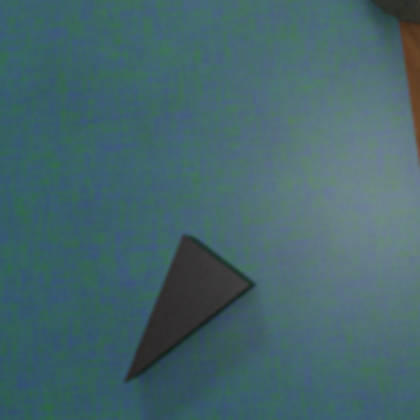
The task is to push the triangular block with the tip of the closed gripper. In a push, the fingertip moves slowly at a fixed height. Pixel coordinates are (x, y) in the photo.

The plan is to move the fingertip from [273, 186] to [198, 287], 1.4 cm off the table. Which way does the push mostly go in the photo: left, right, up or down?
down

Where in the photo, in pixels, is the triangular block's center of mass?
[191, 299]

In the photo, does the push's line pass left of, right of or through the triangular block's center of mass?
Through it

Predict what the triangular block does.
It slides along with almost no turn.
